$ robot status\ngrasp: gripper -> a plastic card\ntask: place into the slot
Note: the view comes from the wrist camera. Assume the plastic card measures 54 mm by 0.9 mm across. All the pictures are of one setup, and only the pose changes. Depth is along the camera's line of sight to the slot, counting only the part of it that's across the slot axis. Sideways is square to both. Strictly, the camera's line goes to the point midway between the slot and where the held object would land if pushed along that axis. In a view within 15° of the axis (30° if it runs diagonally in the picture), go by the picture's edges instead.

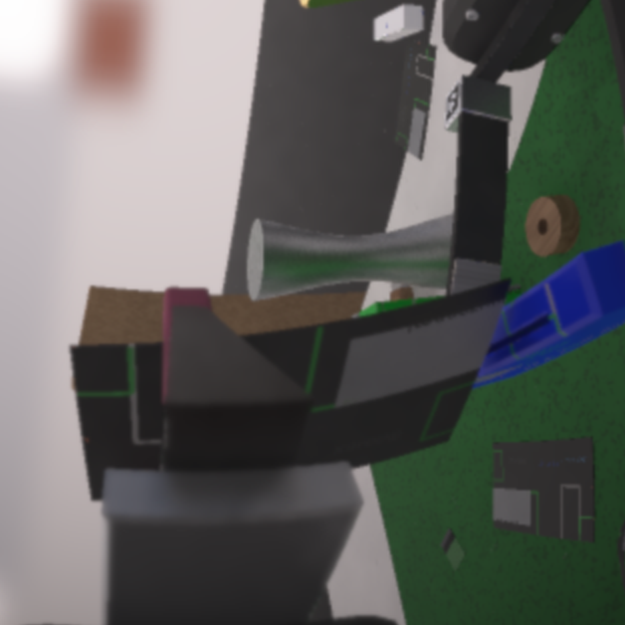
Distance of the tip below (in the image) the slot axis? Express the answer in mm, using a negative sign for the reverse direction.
3.7

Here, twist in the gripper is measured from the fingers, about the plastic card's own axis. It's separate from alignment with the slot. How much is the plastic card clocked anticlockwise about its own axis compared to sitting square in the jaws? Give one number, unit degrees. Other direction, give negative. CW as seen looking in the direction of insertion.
-7

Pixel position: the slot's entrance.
[480, 354]

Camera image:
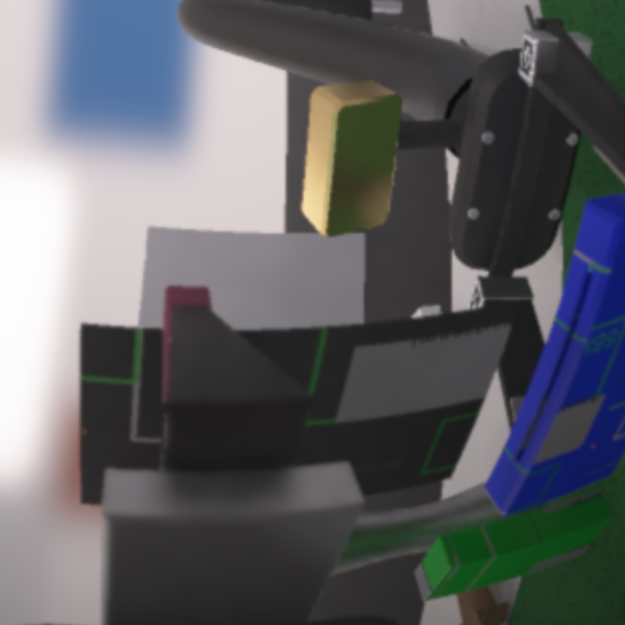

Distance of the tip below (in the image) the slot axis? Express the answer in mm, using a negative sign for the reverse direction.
0.7

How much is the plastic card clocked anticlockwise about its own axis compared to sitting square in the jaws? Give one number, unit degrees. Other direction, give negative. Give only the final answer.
0

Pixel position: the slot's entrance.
[552, 377]

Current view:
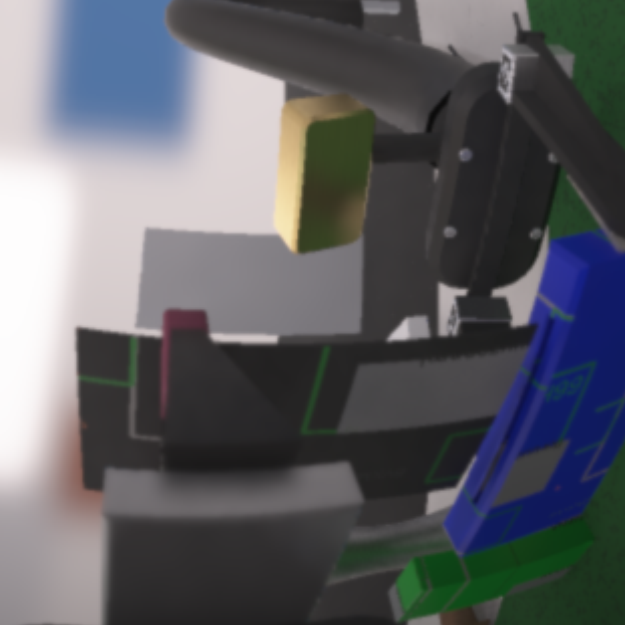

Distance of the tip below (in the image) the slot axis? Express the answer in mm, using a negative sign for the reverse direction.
-2.3

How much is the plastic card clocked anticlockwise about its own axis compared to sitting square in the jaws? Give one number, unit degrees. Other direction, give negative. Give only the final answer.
-6

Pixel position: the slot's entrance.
[511, 422]

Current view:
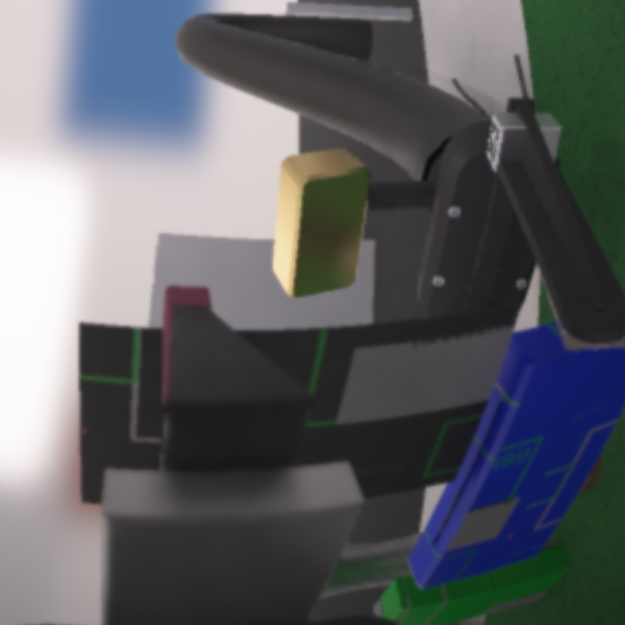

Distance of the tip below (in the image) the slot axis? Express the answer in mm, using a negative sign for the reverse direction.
-18.6

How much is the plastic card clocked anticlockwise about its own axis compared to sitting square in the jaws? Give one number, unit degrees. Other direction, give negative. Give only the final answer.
0

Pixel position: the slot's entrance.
[464, 482]

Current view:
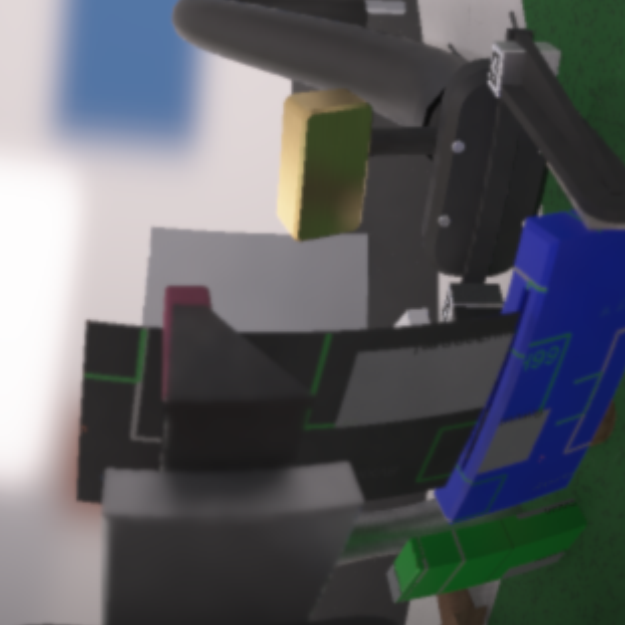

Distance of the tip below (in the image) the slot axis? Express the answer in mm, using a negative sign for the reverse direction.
3.9

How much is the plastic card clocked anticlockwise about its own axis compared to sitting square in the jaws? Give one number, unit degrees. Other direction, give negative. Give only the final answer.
0

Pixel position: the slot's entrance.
[493, 390]

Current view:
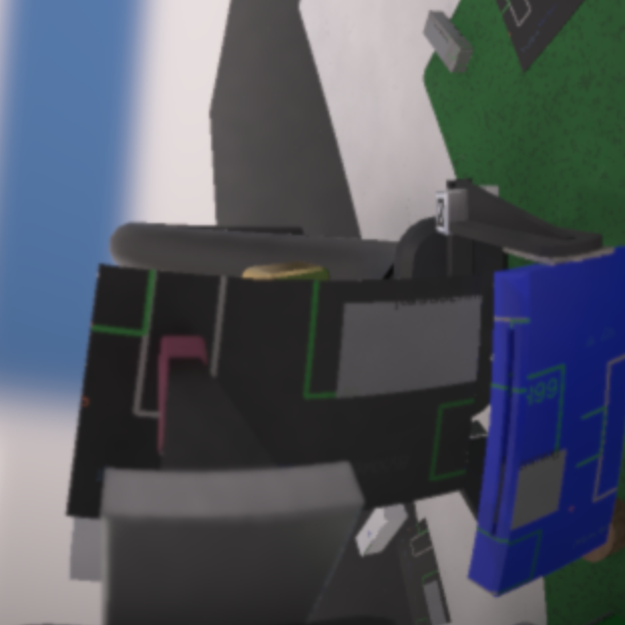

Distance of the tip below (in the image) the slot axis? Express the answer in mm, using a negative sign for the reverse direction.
-15.2

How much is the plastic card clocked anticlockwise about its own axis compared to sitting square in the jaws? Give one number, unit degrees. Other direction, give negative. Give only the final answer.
28

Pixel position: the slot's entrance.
[504, 438]

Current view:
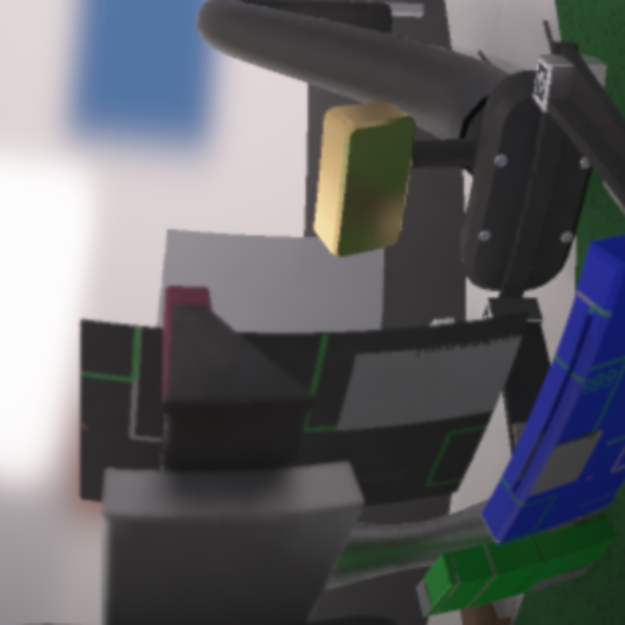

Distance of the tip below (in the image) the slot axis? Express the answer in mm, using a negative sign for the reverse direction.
-3.8

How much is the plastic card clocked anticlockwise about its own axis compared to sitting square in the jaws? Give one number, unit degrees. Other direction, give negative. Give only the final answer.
0

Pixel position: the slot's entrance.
[550, 413]

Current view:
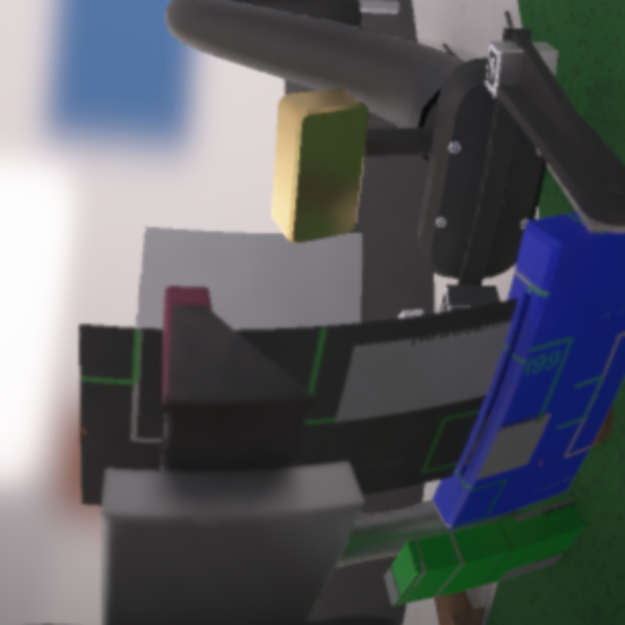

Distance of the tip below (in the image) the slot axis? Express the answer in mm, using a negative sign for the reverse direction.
0.0

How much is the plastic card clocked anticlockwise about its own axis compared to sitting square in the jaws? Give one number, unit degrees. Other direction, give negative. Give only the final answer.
0

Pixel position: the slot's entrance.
[493, 395]
